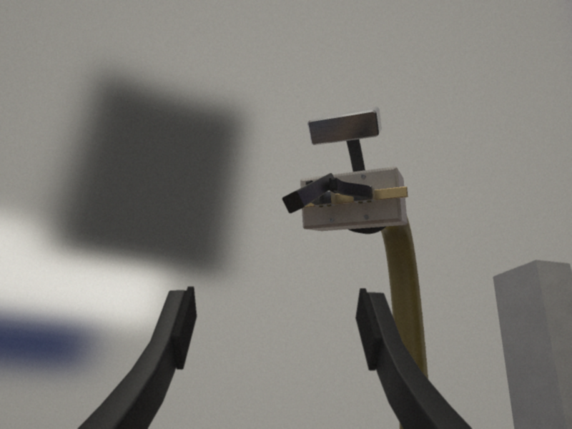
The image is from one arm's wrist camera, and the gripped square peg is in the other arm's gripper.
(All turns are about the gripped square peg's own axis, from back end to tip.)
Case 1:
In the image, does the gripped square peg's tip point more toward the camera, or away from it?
Toward
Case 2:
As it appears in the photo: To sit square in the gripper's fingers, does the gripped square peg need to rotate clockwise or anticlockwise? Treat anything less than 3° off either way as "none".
Clockwise
